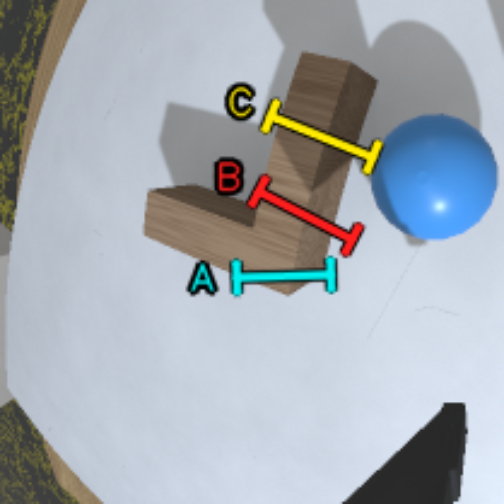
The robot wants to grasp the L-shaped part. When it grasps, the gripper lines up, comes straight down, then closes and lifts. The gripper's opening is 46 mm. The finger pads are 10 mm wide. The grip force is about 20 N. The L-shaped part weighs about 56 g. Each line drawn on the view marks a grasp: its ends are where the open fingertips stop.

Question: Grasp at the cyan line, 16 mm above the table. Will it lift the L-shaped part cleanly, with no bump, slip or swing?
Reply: No.
